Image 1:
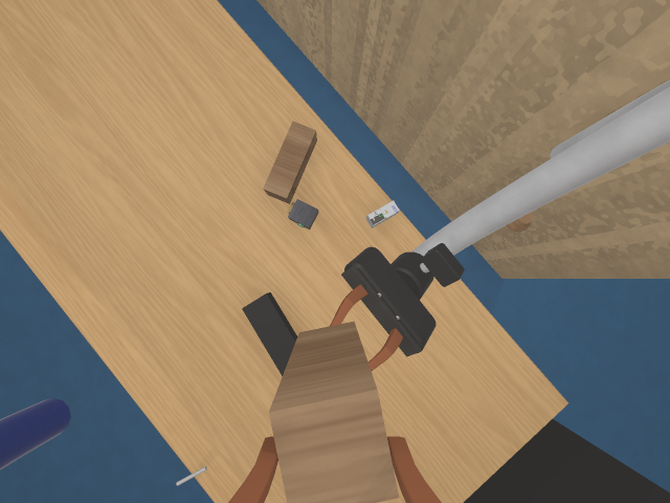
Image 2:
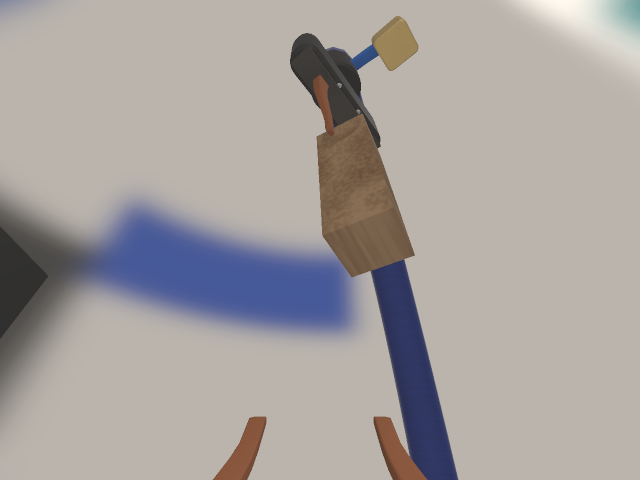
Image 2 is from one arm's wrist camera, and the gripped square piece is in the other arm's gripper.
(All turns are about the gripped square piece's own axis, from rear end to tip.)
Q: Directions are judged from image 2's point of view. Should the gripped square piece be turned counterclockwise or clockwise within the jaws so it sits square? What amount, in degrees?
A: Counterclockwise, 11°

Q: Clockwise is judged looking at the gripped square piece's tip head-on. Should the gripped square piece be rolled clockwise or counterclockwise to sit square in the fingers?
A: Counterclockwise
